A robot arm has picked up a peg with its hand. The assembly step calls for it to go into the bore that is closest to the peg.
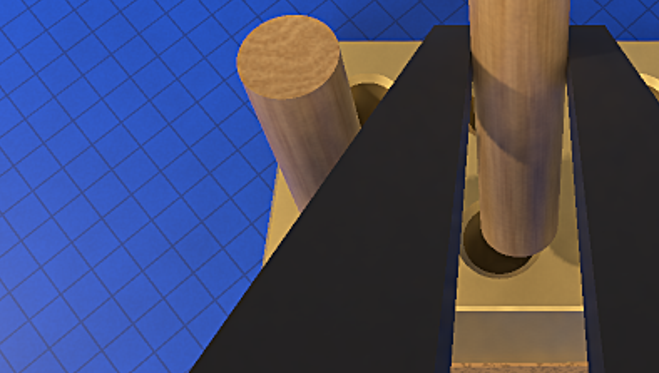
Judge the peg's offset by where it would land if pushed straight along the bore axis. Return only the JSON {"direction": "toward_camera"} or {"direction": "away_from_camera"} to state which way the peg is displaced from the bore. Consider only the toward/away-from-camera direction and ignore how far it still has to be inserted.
{"direction": "toward_camera"}
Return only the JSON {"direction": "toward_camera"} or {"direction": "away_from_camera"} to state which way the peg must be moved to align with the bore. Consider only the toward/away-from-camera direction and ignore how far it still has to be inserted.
{"direction": "away_from_camera"}
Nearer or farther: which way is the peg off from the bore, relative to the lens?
Nearer
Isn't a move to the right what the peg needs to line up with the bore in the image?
No
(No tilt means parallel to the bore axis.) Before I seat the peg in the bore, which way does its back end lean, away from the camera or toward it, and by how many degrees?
Away from the camera, by 9 degrees.
